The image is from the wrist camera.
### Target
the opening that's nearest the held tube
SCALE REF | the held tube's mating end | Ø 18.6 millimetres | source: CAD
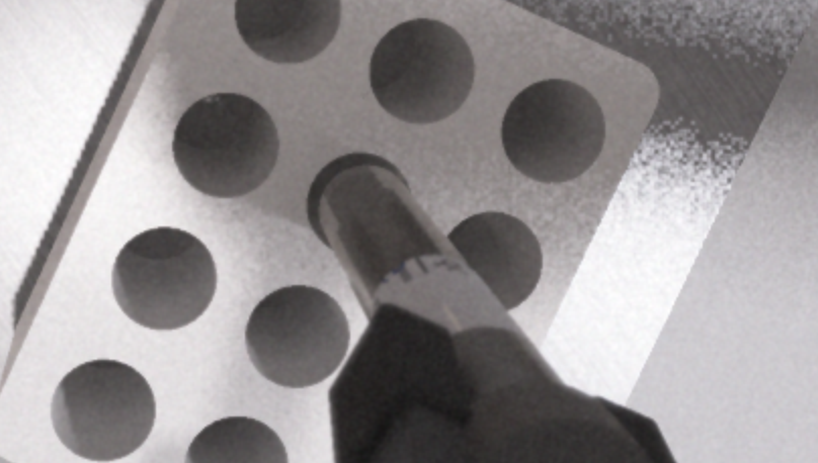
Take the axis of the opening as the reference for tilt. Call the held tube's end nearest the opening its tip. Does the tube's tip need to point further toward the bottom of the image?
Yes
